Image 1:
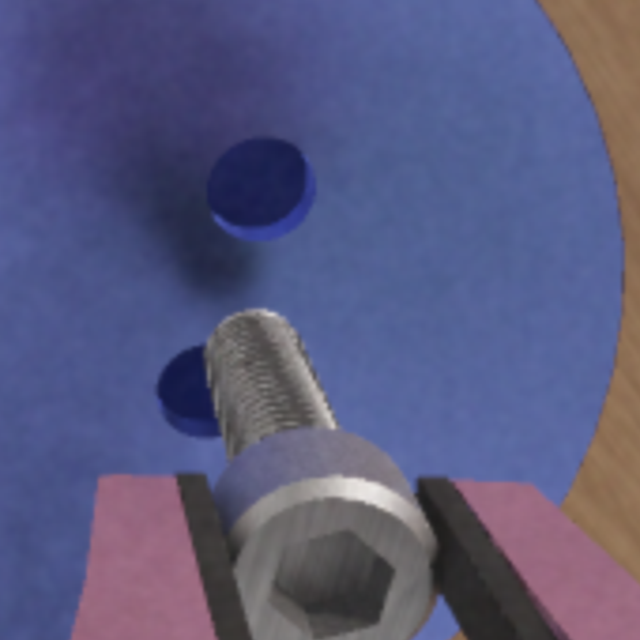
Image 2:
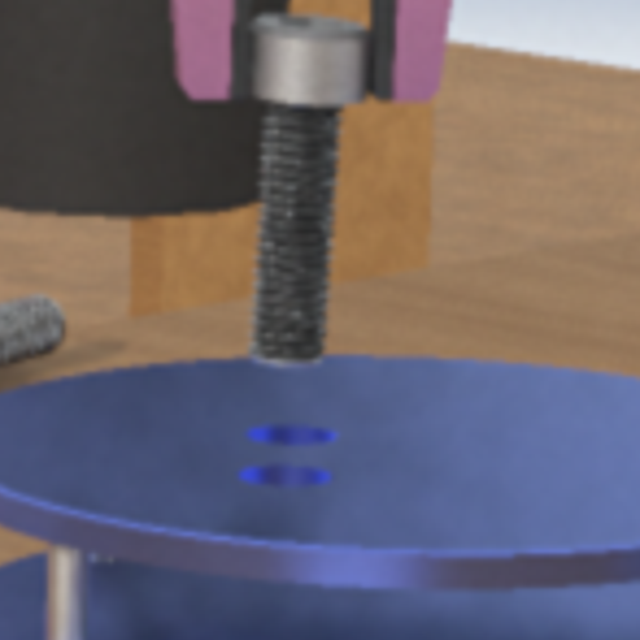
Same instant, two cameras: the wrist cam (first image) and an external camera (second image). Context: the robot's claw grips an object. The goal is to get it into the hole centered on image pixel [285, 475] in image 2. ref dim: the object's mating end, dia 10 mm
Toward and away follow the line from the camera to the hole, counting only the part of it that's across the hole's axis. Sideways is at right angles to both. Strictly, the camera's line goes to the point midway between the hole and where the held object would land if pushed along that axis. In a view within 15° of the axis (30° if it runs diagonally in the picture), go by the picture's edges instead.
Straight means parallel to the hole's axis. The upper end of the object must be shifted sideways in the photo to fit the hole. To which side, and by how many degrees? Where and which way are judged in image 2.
Left, 2°

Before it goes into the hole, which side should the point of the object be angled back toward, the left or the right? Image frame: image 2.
It should be angled back toward the right.

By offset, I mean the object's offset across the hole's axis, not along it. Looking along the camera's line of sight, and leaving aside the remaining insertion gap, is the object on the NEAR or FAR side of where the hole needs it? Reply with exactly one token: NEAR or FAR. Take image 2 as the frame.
FAR

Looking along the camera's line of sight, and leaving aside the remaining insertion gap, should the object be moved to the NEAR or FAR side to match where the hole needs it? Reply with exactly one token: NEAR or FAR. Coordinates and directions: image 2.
NEAR

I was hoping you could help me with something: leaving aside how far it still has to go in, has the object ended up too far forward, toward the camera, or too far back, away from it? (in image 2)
back
